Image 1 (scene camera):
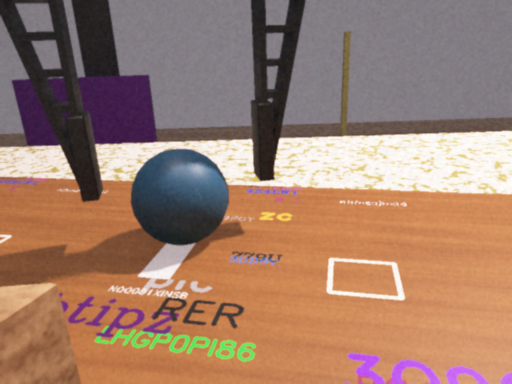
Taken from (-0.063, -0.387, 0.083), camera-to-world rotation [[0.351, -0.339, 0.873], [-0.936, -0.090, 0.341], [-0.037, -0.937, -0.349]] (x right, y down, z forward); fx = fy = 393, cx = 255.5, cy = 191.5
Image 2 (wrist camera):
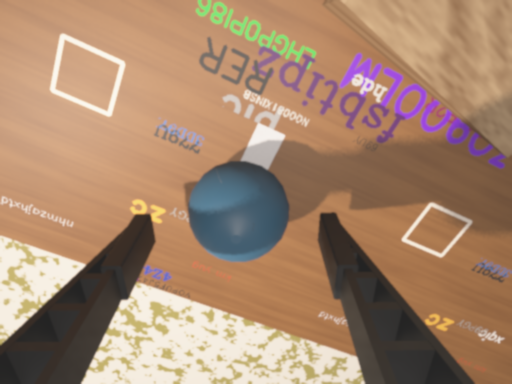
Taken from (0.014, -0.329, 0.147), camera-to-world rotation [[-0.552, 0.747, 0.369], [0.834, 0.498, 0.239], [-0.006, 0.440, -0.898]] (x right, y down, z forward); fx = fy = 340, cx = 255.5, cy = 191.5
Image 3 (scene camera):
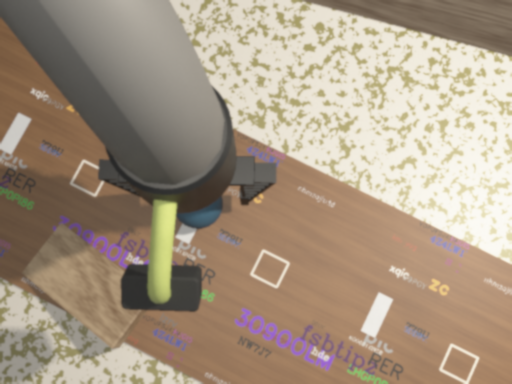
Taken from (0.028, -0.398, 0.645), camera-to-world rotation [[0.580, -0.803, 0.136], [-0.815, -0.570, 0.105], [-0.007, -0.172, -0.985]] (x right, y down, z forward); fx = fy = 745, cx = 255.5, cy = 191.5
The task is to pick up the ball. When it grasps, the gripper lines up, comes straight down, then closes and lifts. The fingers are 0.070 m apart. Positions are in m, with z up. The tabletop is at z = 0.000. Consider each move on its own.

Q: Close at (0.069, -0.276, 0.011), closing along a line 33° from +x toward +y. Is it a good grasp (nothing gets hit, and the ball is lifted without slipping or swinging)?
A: No

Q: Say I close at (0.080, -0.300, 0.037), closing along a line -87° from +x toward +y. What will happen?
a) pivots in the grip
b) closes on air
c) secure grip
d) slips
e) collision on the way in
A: d

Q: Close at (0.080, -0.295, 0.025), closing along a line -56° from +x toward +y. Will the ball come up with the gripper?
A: Yes

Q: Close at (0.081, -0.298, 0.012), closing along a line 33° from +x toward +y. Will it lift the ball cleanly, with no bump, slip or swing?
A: Yes

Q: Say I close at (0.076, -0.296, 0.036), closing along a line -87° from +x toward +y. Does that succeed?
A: No.

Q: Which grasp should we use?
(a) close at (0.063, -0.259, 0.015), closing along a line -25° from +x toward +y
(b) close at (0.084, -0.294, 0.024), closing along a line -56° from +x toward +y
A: (b)
